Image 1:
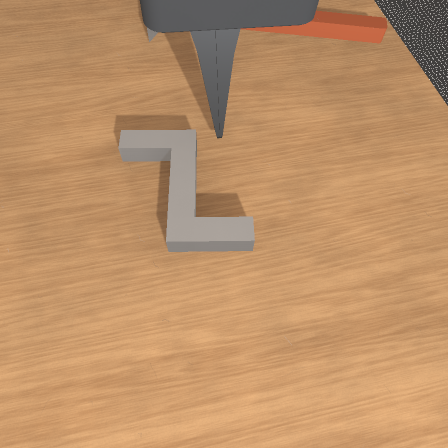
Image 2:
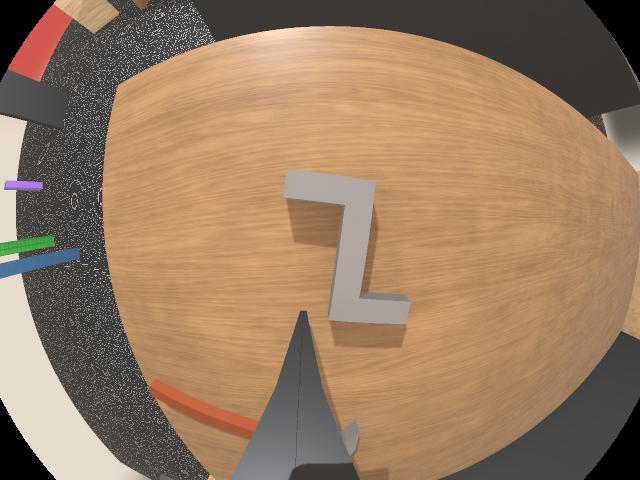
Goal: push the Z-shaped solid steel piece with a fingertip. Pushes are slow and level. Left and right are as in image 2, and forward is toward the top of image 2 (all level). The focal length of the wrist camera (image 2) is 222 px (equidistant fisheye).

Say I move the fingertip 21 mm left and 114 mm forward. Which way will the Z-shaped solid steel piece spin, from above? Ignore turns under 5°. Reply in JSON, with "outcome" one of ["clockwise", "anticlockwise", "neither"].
{"outcome": "neither"}
